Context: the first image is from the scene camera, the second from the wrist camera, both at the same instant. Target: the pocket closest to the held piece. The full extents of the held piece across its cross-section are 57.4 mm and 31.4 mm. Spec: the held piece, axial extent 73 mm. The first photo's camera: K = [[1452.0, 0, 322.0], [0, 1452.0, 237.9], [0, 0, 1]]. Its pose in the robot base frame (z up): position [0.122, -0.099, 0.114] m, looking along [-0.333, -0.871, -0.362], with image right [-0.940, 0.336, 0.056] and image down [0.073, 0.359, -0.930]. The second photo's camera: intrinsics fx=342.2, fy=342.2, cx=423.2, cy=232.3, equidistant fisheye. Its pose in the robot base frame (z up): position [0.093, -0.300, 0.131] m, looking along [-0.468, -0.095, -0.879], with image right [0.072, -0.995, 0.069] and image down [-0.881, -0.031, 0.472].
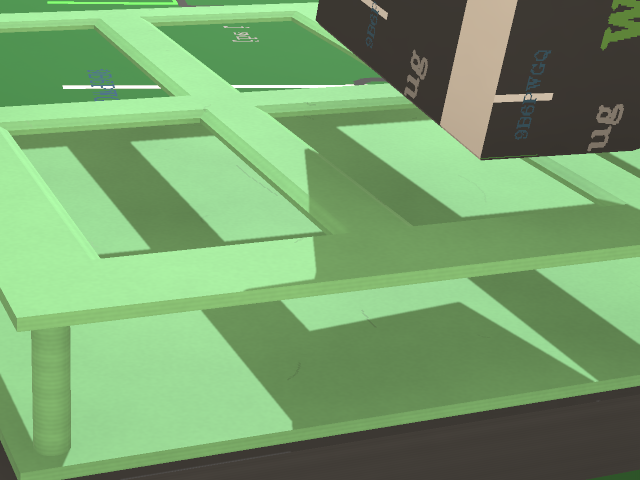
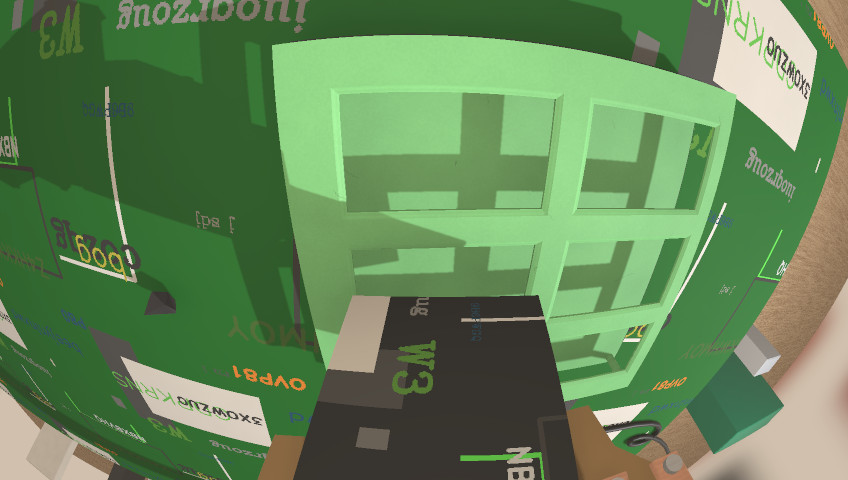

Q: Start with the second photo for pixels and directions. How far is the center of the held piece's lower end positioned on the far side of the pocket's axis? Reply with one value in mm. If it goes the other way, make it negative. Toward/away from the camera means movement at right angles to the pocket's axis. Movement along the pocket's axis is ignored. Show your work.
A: The second photo: leading end at [445, 329], pocket at [444, 292]
The first photo: leading end at [467, 84], pocket at [426, 151]
Let g be the gap along the axis, d the offset away from the second photo's camera, and s the offset to the right in the second photo
s ≈ -1.9 mm
In the second photo it looks 12.3 mm out along the axis: 0.63 g + 0.78 d + 0.01 s = 12.3
In the first photo it looks 11.9 mm out along the axis: 0.95 g + 0.19 d + 0.23 s = 11.9
Solving: g = 11.7 mm, d = 6.3 mm
So: 6.3
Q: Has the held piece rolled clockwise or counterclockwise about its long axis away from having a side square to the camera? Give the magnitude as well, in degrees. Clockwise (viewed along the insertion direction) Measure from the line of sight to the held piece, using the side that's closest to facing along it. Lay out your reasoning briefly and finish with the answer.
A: Across its leading end, its midline runs from [364, 327] to [528, 328]
Square to the camera, that would run from [363, 325] to [527, 330]
So it's rolled about 2° counterclockwise
So: counterclockwise, 2°
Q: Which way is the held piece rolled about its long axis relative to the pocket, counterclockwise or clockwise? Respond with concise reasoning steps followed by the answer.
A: Across its leading end, its midline runs from [364, 327] to [528, 328]
Matched to the pocket, that would run from [363, 323] to [527, 332]
So it's rolled about 4° counterclockwise
So: counterclockwise
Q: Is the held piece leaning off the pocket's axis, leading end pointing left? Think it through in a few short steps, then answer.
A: Leading end at [445, 329]
30 mm back along its center line: [442, 408]
If it were straight, that would be at [458, 404]
The difference has a component of 16.8 px left
At about 3.69 px/mm, that's 16.8 / 3.69 = 4.6 mm
Its rear end leans asin(4.6 / 30) = 9° that way, so its leading end points right
So: no
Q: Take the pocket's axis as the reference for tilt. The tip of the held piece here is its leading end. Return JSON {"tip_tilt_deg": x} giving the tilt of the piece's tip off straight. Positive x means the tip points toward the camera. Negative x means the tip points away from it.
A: {"tip_tilt_deg": 2}
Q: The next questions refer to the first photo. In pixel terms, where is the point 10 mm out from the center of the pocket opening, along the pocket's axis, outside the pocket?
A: [431, 95]
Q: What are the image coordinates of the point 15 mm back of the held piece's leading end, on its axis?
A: [486, 2]
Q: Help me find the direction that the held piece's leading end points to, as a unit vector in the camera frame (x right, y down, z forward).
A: [-0.16, 0.87, 0.46]
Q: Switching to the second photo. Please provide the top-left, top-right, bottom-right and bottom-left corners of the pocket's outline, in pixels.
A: [350, 251], [536, 246], [519, 323], [361, 331]
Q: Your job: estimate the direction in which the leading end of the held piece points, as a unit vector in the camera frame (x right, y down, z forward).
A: [0.08, -0.52, 0.85]
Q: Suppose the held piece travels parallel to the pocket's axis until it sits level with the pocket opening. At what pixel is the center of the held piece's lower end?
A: [441, 307]
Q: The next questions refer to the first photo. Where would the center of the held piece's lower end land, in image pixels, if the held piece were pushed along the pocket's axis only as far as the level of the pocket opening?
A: [461, 149]
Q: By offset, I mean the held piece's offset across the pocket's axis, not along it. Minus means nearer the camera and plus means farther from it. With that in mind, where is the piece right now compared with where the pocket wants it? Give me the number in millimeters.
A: +2.6 mm
